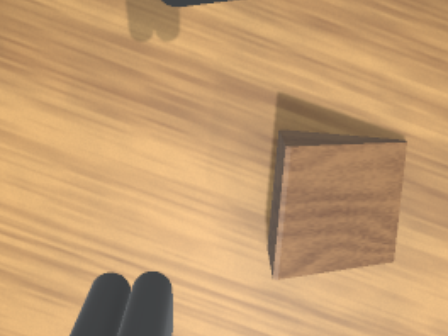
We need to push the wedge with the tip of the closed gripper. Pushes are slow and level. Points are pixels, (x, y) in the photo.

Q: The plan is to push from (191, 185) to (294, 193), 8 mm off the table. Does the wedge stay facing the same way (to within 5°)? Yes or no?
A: Yes
